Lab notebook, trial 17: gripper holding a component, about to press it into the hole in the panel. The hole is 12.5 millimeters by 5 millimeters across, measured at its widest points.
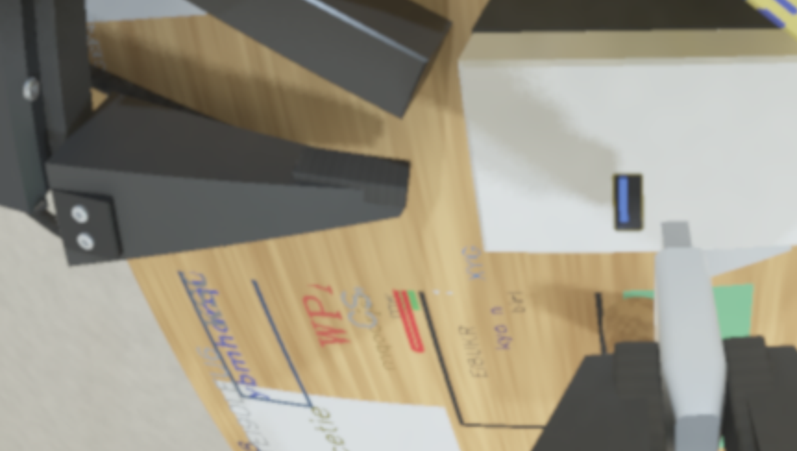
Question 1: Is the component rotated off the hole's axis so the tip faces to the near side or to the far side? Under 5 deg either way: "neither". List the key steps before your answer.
If it were straight, the component would be seen about 39° from end-on
It's seen about 36° from end-on
Its tail end leans 39 - 36 = 3° to the near side, so its tip points to the far side
Final answer: neither
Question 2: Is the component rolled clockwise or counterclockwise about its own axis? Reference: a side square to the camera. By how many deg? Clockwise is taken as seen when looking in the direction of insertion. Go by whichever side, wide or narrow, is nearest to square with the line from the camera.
5 deg clockwise
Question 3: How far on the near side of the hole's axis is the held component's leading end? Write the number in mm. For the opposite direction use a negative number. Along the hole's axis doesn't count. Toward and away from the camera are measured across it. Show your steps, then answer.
Tip at (674, 249), hole at (628, 203)
Gap along the axis ≈ 14.1 mm
Pushed straight in, it lands at (669, 202)
Its miss has a component of 2.0 px to the far side
Scale that way ≈ 4.44 px/mm
Offset = 2.0 / 4.44 = 0.5 mm
Final answer: -0.5
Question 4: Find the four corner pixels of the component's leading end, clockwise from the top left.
(661, 220), (688, 219), (687, 277), (661, 278)
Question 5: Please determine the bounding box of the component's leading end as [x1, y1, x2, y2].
[661, 219, 688, 278]
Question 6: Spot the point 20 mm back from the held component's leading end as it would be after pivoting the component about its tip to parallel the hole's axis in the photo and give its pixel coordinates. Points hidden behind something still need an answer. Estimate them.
(683, 334)
